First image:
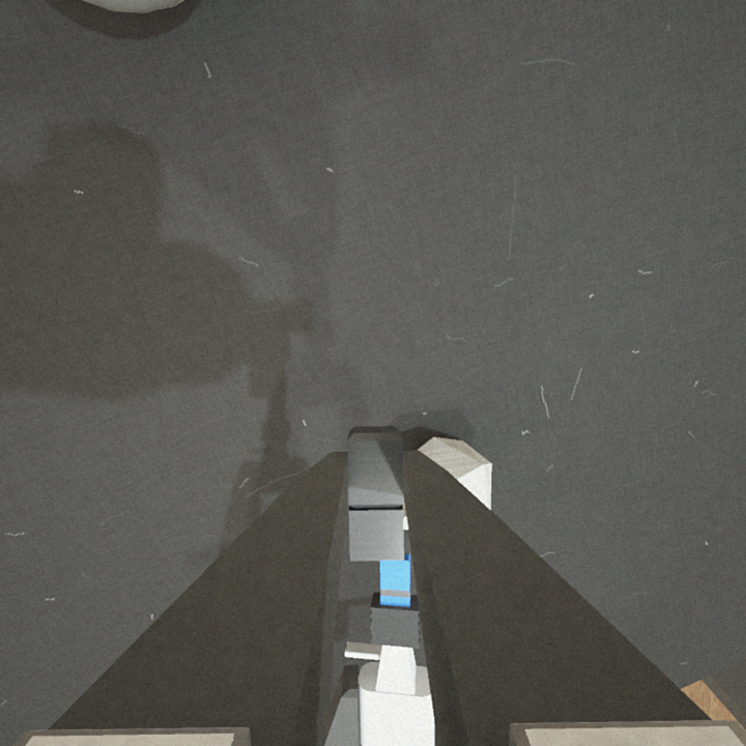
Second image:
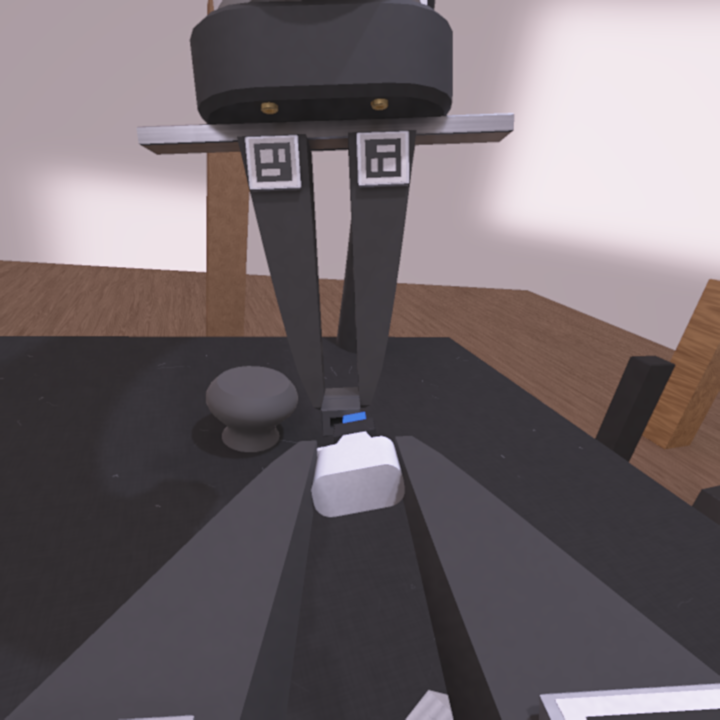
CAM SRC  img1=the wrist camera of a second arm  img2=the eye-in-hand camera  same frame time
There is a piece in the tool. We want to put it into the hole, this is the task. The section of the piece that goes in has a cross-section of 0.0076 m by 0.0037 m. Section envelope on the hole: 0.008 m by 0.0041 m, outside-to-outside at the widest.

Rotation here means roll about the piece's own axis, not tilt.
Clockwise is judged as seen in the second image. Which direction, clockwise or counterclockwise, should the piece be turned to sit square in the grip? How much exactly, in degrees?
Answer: Clockwise, 8 degrees
